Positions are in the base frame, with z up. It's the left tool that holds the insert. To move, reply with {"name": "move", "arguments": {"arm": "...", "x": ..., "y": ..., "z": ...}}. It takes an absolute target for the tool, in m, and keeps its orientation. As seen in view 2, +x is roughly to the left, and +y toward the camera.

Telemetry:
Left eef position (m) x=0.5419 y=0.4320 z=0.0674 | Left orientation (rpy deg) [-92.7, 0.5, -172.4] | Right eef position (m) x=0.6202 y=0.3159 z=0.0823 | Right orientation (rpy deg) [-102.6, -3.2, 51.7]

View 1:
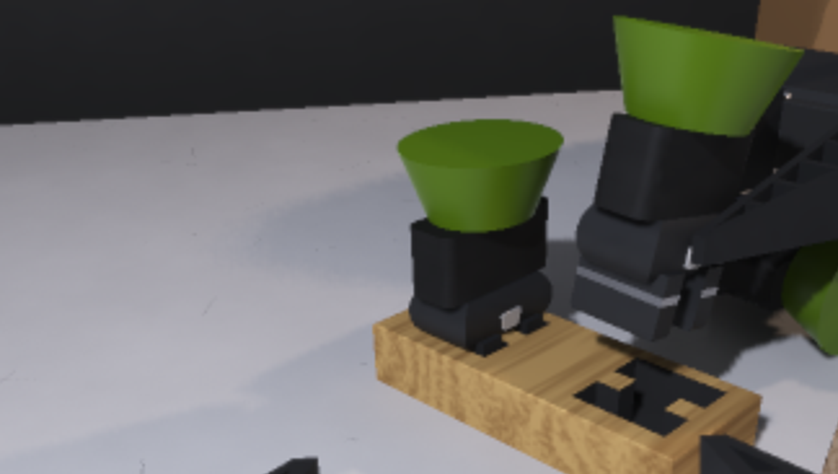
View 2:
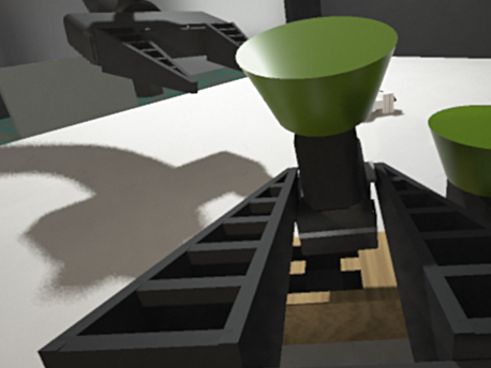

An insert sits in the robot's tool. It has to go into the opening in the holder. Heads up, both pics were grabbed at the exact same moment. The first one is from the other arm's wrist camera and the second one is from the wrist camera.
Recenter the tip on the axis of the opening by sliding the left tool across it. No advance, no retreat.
{"name": "move", "arguments": {"arm": "left", "x": 0.5503, "y": 0.4308, "z": 0.0674}}
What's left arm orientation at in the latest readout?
[-92.7, 0.5, -172.4]
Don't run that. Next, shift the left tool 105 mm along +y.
{"name": "move", "arguments": {"arm": "left", "x": 0.5419, "y": 0.5370, "z": 0.0674}}
